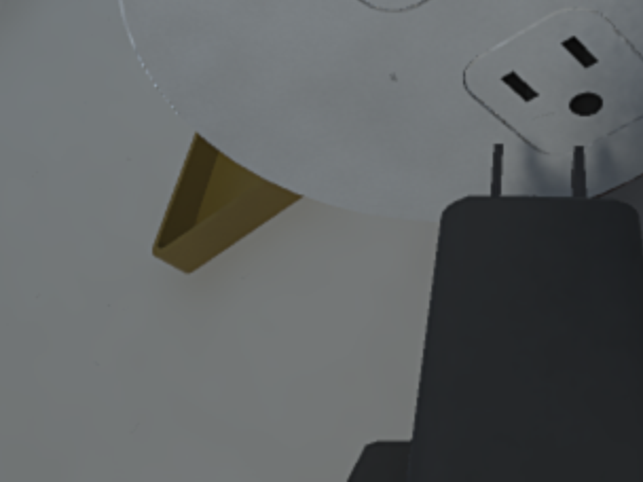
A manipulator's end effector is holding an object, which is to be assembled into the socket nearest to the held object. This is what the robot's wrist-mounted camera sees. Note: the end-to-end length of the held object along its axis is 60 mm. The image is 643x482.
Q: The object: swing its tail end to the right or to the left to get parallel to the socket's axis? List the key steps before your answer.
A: Tip at (535, 179)
30 mm back along its center line: (534, 380)
If it were straight, that would be at (541, 385)
The difference has a component of 7.2 px to the left
At about 7.85 px/mm, that's 7.2 / 7.85 = 0.9 mm
Its tail end leans asin(0.9 / 30) = 2° that way, so its tip points to the right
=> Right
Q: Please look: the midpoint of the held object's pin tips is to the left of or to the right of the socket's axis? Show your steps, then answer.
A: Tip at (535, 179), socket at (567, 86)
Gap along the axis ≈ 12.8 mm
Pushed straight in, it lands at (533, 115)
Its miss has a component of 34.8 px to the left
Scale that way ≈ 5.7 px/mm
Offset = 34.8 / 5.7 = 6.1 mm
=> Left
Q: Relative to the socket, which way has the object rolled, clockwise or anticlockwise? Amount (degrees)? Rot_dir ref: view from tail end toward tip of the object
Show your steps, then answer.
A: Across its tip, its midline runs from (491, 178) to (579, 180)
Matched to the socket, that would run from (501, 197) to (571, 160)
So it's rolled about 40° clockwise
=> Clockwise, 40°
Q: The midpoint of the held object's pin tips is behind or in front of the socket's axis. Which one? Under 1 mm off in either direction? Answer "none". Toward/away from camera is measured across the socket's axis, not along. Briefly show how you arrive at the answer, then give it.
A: Tip at (535, 179), socket at (567, 86)
Gap along the axis ≈ 12.8 mm
Pushed straight in, it lands at (533, 115)
Its miss has a component of 26.7 px away from the viewer
Scale that way ≈ 3.99 px/mm
Offset = 26.7 / 3.99 = 6.7 mm
=> Behind
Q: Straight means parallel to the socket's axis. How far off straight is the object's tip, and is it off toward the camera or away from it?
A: 2°, away from the camera
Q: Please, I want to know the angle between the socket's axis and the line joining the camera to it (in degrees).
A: 48°
